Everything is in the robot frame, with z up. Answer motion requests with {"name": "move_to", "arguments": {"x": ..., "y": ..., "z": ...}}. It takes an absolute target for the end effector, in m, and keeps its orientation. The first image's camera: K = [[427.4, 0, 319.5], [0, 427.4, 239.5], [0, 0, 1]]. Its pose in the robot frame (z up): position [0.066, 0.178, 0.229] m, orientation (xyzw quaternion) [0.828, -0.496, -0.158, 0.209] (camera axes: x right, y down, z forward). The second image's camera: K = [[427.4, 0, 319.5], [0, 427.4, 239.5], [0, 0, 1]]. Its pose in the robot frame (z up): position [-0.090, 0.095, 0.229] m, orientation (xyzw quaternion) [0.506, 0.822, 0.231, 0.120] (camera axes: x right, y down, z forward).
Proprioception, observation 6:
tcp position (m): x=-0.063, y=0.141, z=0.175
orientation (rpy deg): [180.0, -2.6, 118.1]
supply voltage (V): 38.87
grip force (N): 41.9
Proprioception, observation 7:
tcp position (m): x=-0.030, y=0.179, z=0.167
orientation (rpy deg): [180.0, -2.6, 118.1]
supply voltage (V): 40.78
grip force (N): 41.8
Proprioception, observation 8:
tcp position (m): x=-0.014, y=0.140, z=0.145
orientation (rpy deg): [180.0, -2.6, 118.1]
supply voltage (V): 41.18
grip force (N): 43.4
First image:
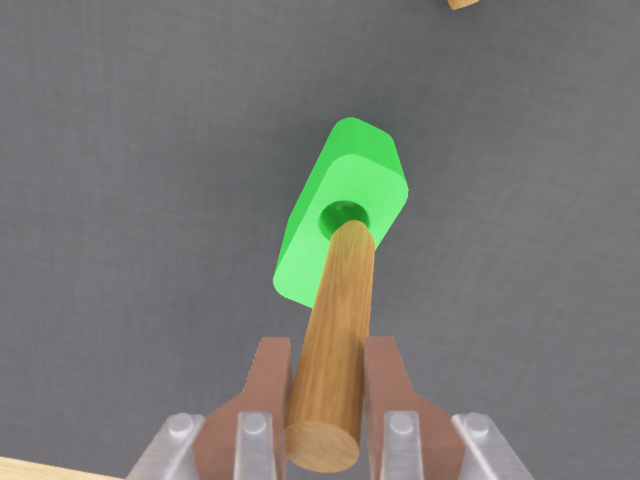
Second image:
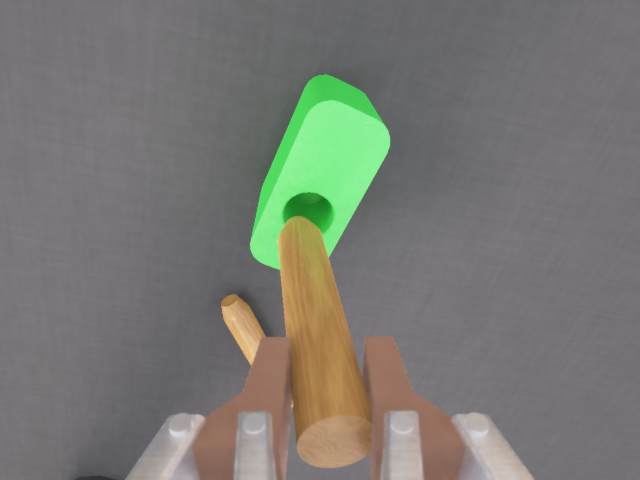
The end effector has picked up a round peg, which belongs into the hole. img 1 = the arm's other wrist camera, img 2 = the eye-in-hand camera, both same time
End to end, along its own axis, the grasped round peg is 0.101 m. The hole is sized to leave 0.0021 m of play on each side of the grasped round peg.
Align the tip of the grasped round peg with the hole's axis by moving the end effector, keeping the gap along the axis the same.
{"name": "move_to", "arguments": {"x": -0.017, "y": 0.144, "z": 0.145}}

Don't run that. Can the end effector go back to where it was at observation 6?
{"name": "move_to", "arguments": {"x": -0.063, "y": 0.141, "z": 0.175}}

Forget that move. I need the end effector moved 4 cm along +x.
{"name": "move_to", "arguments": {"x": 0.026, "y": 0.140, "z": 0.145}}

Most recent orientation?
[180.0, -2.6, 118.1]
